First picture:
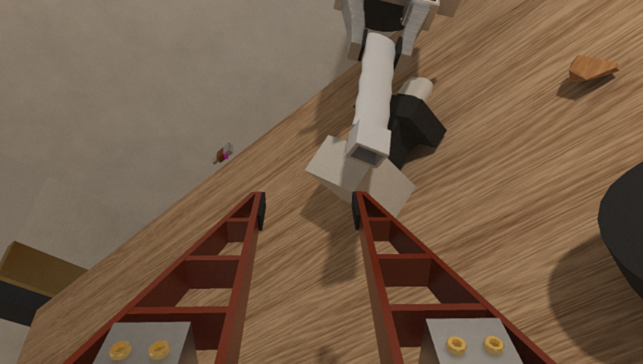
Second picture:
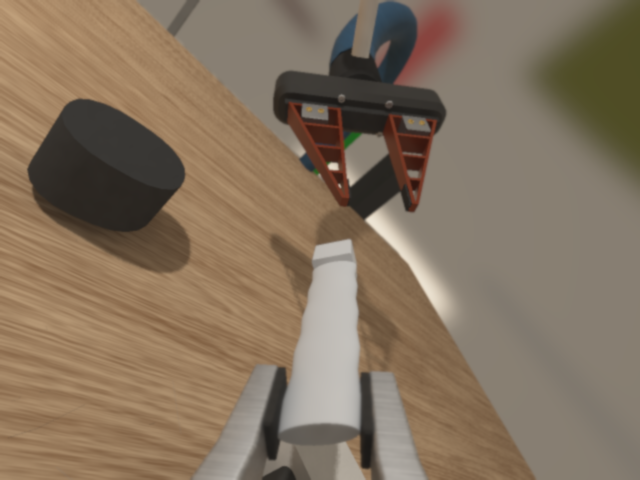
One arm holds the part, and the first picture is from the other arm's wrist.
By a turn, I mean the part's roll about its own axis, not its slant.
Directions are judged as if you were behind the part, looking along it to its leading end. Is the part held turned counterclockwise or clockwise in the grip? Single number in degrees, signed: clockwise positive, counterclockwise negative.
-13
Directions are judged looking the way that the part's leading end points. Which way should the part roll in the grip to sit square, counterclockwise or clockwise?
clockwise
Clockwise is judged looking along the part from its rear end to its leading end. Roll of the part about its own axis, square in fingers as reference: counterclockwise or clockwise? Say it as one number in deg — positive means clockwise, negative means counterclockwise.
-13
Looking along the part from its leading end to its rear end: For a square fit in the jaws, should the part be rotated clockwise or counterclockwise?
counterclockwise
